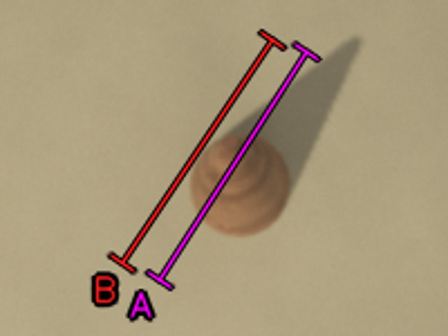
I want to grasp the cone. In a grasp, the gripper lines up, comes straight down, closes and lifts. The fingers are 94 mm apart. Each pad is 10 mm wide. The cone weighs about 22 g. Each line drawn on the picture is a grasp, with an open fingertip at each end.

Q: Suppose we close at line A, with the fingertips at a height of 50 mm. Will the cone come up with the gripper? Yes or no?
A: Yes
